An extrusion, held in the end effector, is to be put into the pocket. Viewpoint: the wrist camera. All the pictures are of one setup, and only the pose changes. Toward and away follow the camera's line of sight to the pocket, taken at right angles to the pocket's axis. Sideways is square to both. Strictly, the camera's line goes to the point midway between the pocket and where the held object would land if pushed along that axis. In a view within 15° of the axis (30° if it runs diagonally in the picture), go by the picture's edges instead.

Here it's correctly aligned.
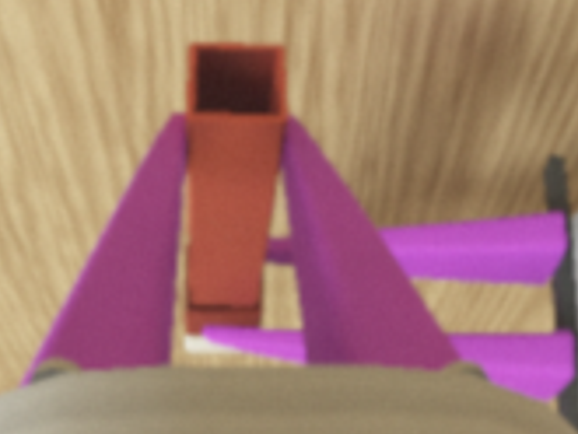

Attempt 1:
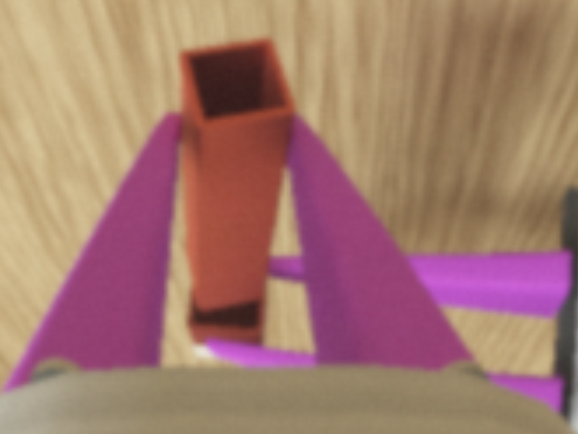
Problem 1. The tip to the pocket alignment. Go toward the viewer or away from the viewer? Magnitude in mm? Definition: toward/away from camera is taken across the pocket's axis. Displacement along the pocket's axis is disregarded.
Toward, 2.8 mm
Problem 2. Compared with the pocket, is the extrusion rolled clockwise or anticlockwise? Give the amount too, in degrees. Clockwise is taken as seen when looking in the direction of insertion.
Anticlockwise, 18 degrees
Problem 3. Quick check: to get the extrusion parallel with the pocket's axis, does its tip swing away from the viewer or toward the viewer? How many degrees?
Away, 3 degrees
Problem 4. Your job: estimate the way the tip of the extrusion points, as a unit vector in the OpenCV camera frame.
[-0.03, 0.62, 0.78]

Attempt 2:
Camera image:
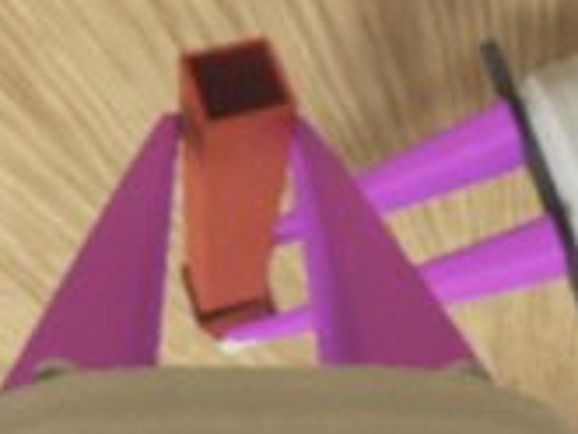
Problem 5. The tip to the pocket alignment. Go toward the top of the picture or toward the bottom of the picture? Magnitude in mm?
Up, 2.4 mm
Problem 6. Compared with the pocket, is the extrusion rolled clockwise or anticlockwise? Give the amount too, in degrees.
0 degrees
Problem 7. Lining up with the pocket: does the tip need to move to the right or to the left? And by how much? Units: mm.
Left, 5.8 mm
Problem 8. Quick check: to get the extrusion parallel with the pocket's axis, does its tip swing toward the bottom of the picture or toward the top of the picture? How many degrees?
Up, 6 degrees
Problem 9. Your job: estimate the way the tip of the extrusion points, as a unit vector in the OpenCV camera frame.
[-0.03, 0.62, 0.78]

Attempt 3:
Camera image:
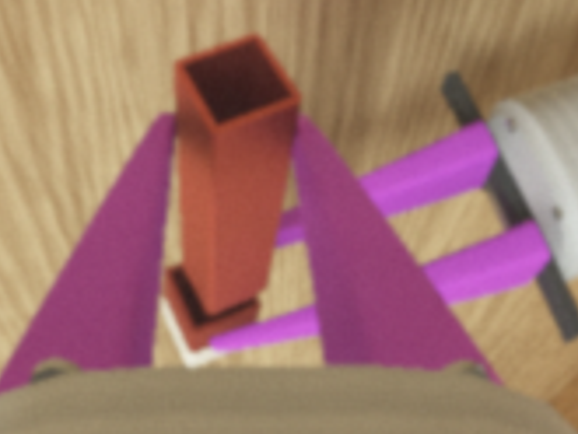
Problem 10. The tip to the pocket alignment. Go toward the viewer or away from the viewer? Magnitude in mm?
Toward, 1.8 mm
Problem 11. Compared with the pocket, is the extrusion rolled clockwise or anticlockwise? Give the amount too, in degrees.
Anticlockwise, 2 degrees
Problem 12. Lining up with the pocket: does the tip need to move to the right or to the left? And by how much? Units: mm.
Left, 2.7 mm
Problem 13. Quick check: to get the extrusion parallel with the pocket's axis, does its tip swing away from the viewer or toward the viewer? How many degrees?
Away, 1 degree
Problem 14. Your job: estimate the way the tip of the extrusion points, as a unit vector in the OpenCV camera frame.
[-0.03, 0.62, 0.78]

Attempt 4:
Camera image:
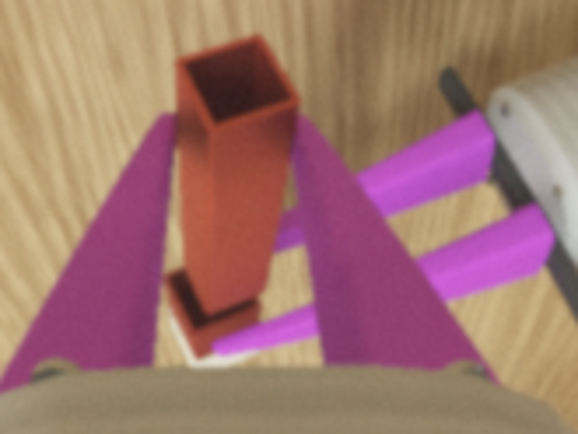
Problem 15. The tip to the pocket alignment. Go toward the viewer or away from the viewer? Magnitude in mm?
Toward, 1.4 mm
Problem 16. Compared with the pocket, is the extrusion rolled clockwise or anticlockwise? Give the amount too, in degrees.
Clockwise, 2 degrees
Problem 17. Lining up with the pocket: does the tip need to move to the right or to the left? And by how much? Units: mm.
Left, 4.1 mm
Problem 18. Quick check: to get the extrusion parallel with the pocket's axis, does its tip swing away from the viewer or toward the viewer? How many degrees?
Toward, 4 degrees
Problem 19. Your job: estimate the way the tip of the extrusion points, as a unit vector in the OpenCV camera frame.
[-0.03, 0.62, 0.78]

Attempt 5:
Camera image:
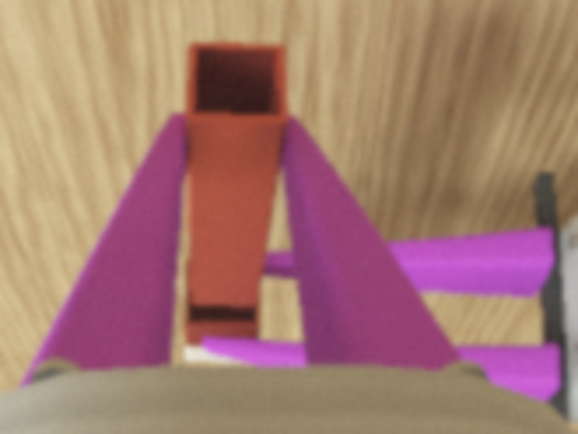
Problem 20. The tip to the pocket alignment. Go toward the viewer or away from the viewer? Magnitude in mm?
Toward, 0.1 mm
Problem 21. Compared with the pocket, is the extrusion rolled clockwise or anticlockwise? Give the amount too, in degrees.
0 degrees
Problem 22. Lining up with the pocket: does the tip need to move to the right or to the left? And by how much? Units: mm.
Left, 0.1 mm
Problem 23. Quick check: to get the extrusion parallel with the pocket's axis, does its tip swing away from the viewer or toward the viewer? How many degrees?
0 degrees
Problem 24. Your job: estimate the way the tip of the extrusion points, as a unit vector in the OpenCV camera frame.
[-0.03, 0.62, 0.78]

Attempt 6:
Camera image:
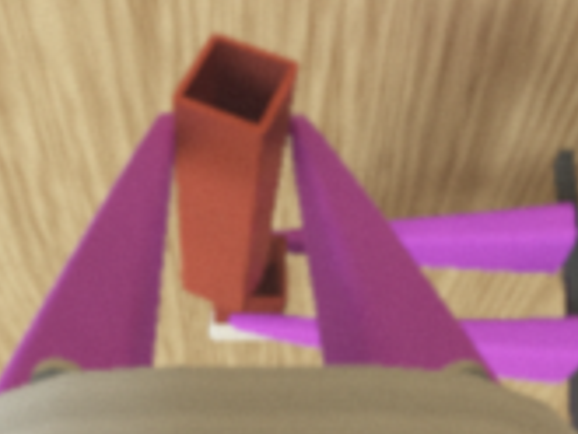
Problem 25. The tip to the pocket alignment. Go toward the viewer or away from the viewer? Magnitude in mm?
Away, 7.6 mm
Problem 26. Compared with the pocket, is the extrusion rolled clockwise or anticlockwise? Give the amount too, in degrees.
Clockwise, 24 degrees
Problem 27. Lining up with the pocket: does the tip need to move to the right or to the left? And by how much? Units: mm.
Right, 7.6 mm
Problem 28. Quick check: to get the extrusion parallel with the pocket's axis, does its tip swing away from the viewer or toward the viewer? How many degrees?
0 degrees
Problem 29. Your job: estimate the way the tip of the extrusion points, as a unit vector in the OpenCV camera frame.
[-0.03, 0.62, 0.78]

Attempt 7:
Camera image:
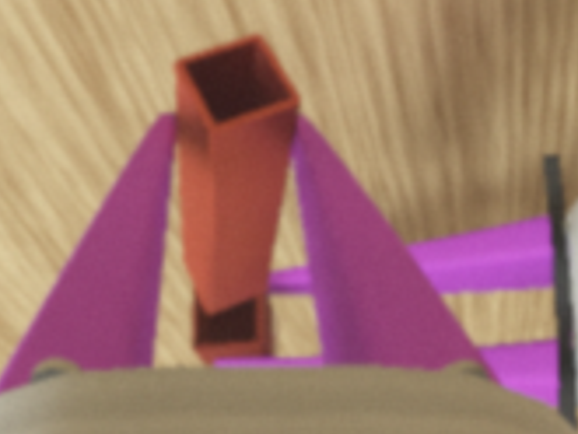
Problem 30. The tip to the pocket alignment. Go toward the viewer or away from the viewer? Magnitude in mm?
Toward, 0.1 mm
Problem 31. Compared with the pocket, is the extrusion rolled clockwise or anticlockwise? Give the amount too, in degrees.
Anticlockwise, 25 degrees
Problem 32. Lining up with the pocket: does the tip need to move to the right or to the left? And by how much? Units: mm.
Left, 5.7 mm
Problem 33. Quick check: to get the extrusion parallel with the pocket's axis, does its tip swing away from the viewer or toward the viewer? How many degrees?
Toward, 8 degrees
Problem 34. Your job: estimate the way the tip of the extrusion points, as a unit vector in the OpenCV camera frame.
[-0.03, 0.62, 0.78]
